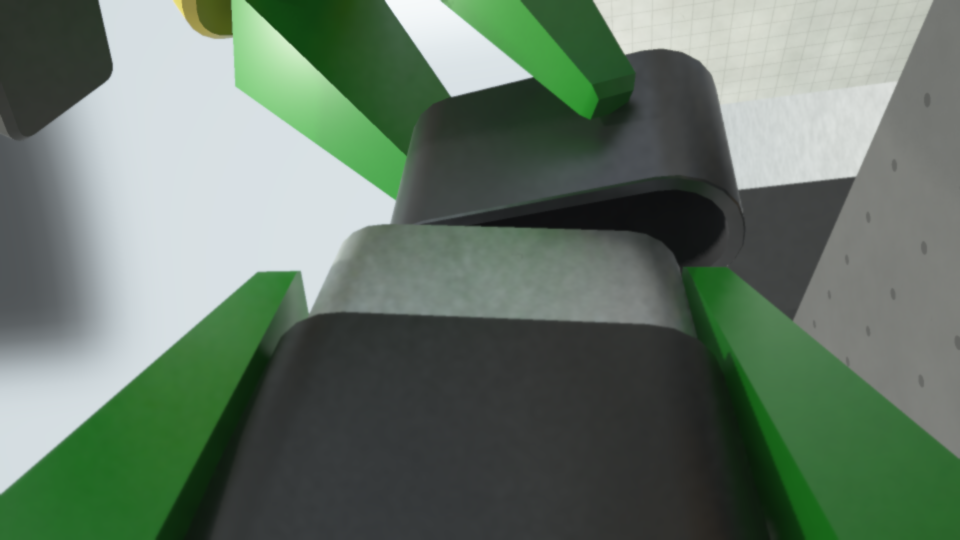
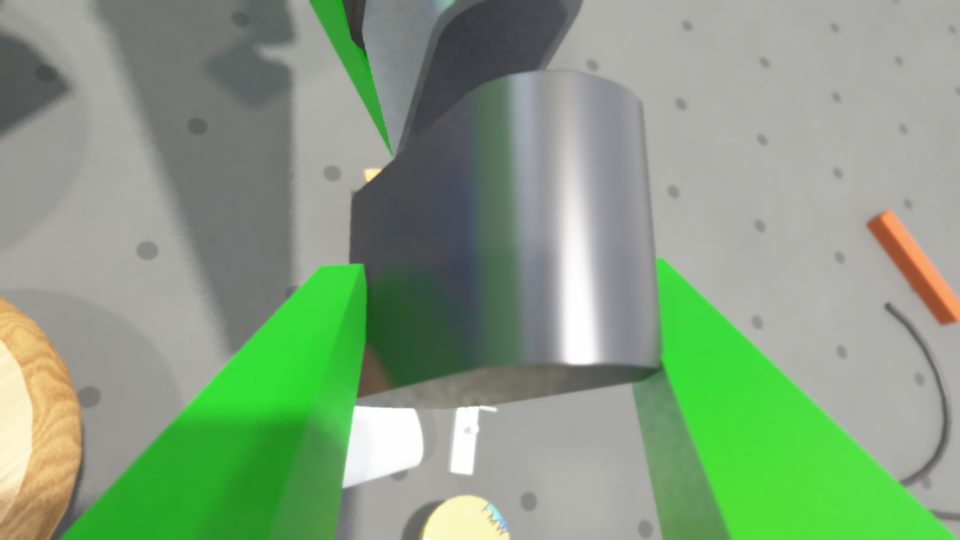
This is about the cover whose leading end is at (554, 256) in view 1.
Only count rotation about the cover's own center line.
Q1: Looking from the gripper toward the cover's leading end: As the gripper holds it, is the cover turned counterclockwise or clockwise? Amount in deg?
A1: Clockwise, 32°
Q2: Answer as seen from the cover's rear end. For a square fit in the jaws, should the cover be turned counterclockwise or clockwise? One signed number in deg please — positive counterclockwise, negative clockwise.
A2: 32
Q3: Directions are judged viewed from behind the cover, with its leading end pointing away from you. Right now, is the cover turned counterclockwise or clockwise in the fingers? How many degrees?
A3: Clockwise, 32°
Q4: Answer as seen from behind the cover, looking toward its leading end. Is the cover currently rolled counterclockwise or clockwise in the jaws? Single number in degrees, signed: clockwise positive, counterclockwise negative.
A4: 32
